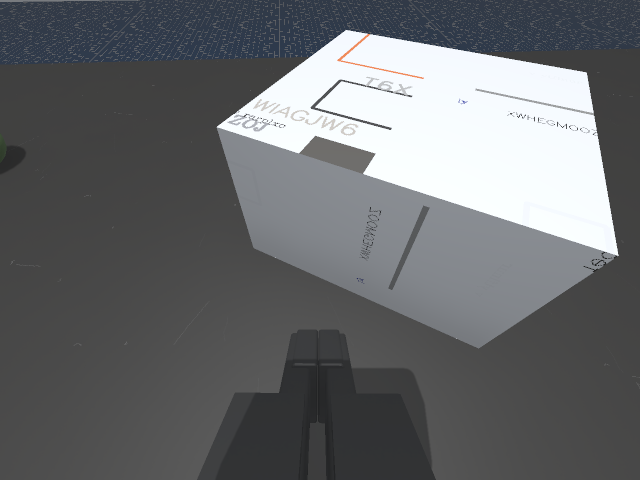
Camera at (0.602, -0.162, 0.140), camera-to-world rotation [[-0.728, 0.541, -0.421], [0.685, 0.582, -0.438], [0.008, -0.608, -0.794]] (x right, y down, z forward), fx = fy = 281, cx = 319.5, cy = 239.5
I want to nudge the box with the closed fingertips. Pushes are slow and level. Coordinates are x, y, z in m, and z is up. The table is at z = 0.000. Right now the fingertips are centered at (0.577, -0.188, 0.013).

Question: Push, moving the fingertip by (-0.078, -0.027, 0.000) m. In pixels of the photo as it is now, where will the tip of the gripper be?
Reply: (382, 225)

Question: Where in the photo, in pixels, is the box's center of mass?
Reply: (403, 168)

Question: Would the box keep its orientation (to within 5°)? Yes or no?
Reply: Yes
